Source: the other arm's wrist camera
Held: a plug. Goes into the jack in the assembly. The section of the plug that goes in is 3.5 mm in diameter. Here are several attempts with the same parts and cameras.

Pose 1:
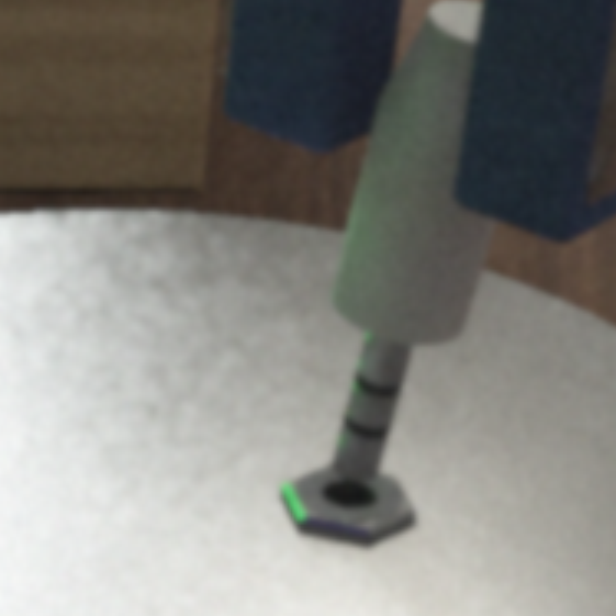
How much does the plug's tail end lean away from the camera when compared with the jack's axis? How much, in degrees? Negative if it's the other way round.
-2

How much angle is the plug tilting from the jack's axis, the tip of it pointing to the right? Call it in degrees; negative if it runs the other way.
-7

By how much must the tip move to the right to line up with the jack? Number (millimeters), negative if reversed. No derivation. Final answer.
-0.1
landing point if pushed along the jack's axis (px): [351, 494]
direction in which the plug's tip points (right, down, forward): [-0.20, 0.78, 0.59]

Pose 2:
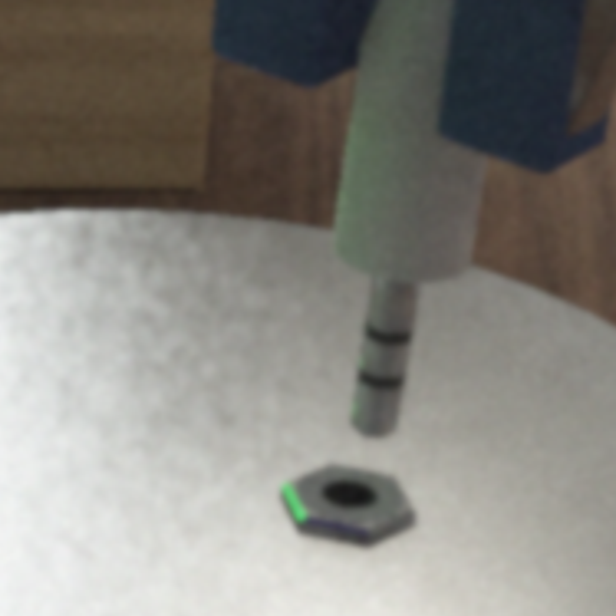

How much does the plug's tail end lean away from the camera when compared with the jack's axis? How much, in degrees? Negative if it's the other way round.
3

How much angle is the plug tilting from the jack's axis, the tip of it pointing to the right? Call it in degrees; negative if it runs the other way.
-2

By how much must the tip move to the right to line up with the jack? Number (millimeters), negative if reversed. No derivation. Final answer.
-1.1
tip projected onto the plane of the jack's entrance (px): [366, 480]
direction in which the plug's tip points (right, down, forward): [-0.12, 0.84, 0.53]

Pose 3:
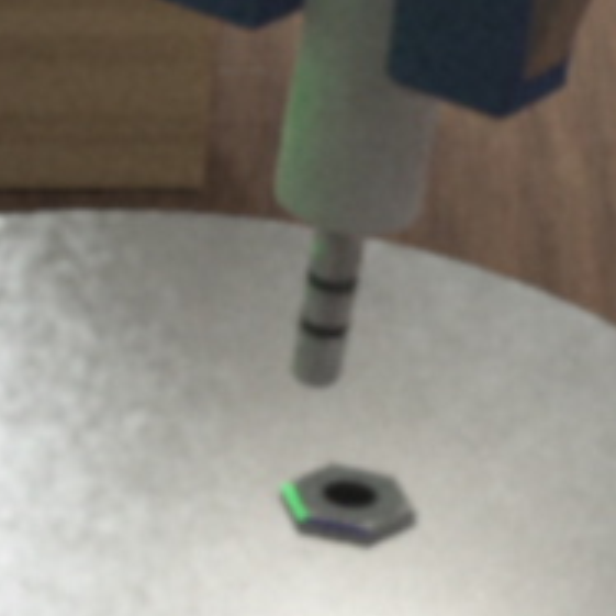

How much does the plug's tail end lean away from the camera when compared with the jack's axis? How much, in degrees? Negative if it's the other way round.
-2

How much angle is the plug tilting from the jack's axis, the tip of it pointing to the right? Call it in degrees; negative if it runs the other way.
-3

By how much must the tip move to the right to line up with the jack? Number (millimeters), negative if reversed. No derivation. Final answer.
3.4
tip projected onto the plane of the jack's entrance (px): [298, 525]
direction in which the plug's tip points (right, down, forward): [-0.14, 0.79, 0.60]

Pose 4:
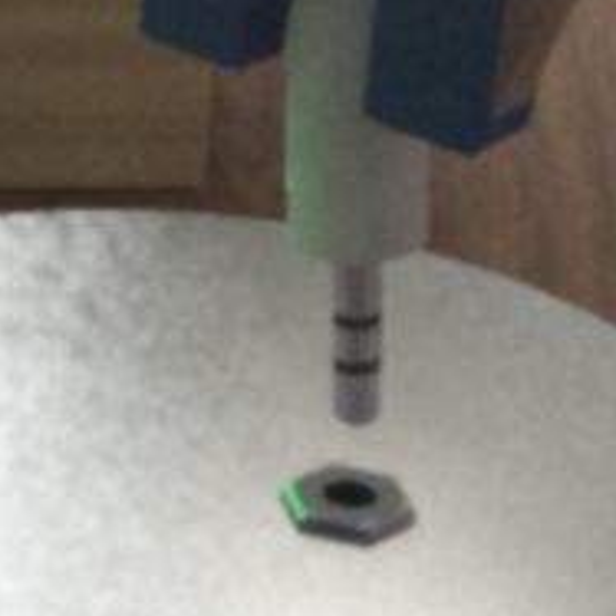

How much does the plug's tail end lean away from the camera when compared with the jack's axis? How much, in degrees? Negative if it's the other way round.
3

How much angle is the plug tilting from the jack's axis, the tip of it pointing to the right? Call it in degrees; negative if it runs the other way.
6
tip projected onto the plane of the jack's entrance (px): [350, 476]
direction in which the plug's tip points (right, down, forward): [0.02, 0.86, 0.51]

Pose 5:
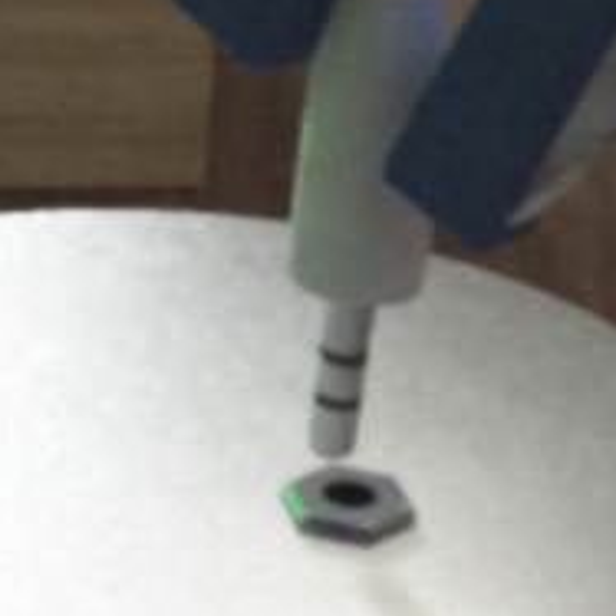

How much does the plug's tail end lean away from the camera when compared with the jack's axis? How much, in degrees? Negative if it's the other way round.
1

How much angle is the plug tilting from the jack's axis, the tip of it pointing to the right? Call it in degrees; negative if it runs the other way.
-1

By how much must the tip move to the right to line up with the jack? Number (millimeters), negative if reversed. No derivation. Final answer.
1.7
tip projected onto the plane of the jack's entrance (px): [325, 491]
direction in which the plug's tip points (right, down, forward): [-0.10, 0.83, 0.55]

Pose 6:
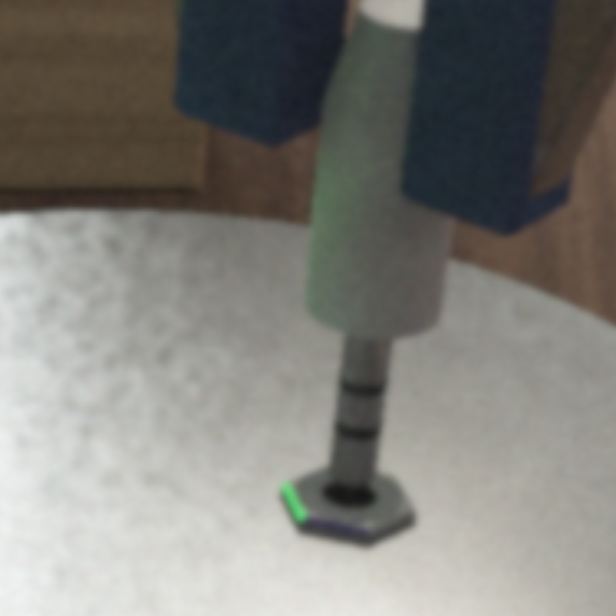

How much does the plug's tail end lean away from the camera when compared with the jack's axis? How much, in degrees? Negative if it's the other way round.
0

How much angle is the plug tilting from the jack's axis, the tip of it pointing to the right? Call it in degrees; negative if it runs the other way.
0

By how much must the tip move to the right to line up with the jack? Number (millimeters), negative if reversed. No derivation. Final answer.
0.0
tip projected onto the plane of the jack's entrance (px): [349, 494]
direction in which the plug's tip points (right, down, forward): [-0.08, 0.82, 0.57]

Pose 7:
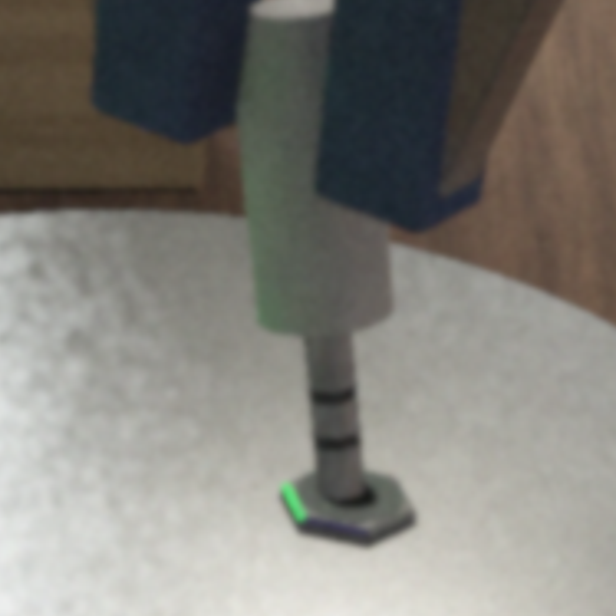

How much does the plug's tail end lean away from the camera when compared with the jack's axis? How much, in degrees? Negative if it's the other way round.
7

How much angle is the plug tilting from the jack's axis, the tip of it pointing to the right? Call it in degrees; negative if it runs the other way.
11

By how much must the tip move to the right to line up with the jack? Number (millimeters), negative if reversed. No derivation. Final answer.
0.5
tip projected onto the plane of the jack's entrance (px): [341, 500]
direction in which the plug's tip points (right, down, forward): [0.10, 0.89, 0.45]

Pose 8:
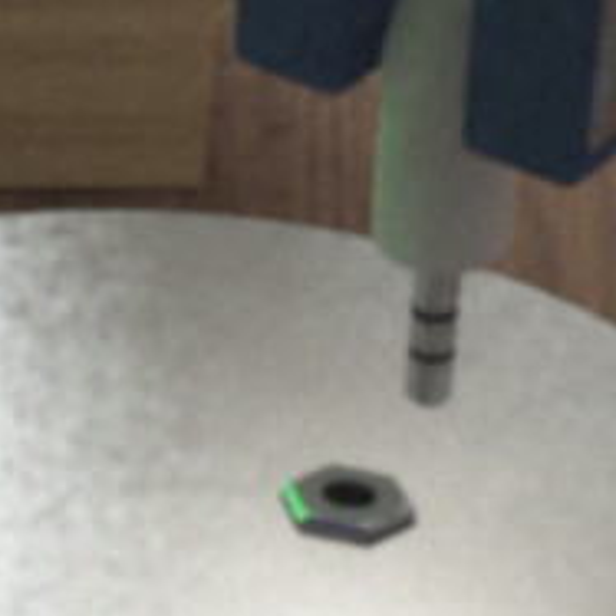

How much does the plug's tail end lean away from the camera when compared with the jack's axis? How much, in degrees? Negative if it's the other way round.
-7

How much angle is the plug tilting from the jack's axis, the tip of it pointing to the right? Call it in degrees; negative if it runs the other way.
3

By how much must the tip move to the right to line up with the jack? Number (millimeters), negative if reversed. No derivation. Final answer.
-4.8
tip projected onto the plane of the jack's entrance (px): [420, 450]
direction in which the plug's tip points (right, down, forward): [-0.02, 0.75, 0.66]
